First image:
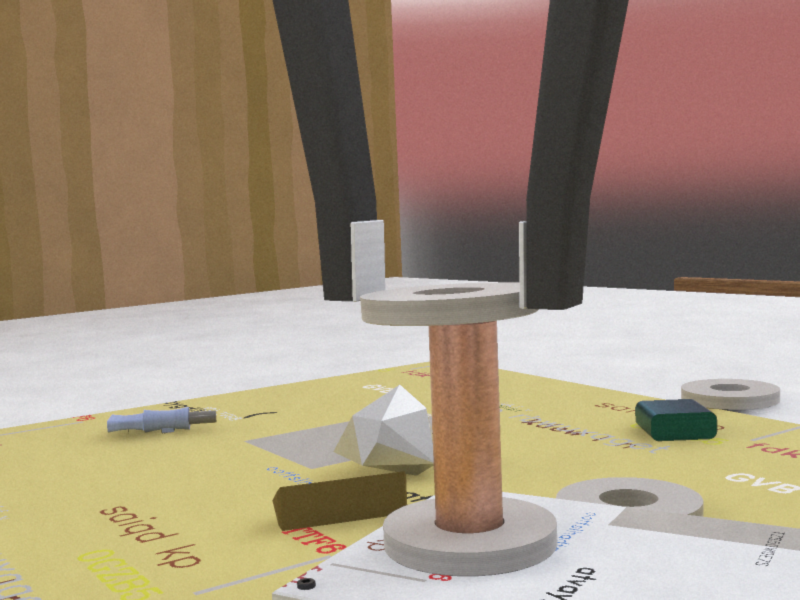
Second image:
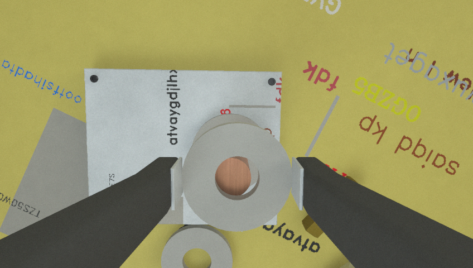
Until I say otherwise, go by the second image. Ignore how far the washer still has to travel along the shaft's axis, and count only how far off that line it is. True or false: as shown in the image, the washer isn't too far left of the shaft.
True
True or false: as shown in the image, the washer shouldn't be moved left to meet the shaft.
False
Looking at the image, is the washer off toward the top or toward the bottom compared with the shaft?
It's off toward the top of the image.
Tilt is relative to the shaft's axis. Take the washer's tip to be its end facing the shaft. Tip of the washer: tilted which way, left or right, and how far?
2° to the left
